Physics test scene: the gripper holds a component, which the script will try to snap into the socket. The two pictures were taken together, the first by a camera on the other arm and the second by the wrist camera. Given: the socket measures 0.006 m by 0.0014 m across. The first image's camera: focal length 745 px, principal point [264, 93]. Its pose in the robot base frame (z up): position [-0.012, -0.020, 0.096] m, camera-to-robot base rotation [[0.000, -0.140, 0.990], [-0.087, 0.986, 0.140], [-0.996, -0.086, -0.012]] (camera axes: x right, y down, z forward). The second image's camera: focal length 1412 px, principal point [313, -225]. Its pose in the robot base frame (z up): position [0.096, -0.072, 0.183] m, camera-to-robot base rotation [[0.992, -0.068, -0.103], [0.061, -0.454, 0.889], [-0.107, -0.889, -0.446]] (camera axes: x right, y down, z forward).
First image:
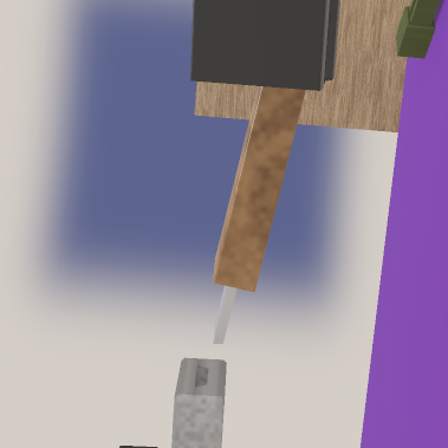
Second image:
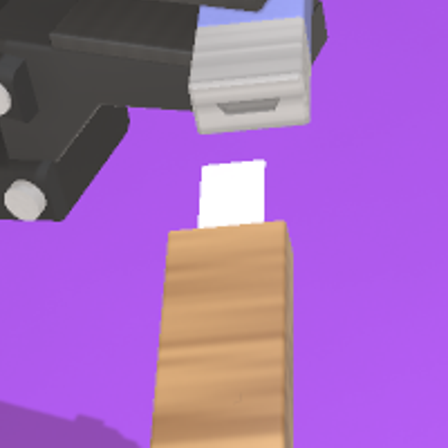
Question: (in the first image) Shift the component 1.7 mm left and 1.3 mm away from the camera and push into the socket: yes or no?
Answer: No. Swing the component's rear end 10.1 deg left, pivoting on its tip. Then make that move, and slide it straight in.
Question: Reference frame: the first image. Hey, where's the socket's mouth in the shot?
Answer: [202, 376]
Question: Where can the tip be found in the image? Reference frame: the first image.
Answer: [218, 335]
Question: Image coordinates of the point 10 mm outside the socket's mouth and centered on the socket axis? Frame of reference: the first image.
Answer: [206, 298]
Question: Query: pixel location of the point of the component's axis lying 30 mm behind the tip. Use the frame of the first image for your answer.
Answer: [278, 98]
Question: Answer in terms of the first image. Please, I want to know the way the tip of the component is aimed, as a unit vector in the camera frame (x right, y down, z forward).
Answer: [-0.24, 0.97, 0.08]
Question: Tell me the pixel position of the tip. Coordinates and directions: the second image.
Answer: [234, 166]
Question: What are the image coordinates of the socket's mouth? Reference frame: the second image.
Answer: [249, 106]
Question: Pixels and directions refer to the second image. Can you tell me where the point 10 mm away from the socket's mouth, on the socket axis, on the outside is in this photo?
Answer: [243, 182]
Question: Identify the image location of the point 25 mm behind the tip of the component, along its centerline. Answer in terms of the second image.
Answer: [222, 440]
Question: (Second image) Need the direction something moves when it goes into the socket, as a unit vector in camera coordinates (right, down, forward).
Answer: [0.01, -0.43, 0.90]
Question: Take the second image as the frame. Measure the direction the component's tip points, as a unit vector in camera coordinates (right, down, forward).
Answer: [-0.01, -0.58, 0.81]
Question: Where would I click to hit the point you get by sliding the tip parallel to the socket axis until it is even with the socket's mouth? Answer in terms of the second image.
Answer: [238, 123]
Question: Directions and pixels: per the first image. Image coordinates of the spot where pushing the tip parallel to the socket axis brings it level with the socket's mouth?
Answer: [215, 381]
